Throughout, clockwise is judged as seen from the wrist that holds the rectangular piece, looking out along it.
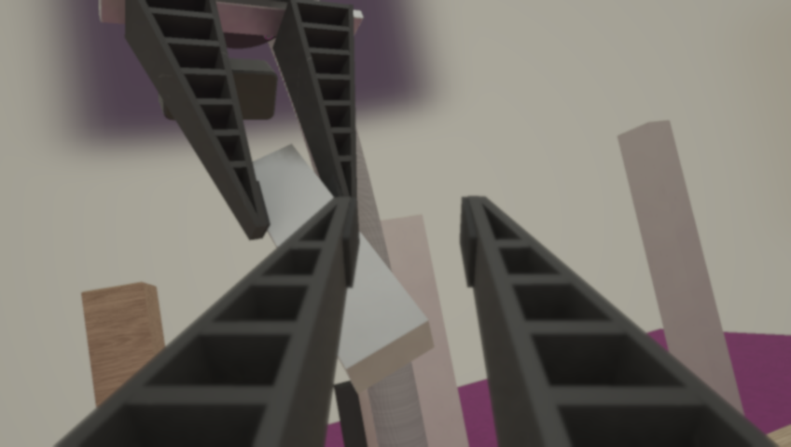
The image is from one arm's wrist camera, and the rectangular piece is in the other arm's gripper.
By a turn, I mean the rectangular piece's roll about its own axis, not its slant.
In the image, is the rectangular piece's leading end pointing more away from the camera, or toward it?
toward

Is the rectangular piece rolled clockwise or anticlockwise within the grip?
clockwise
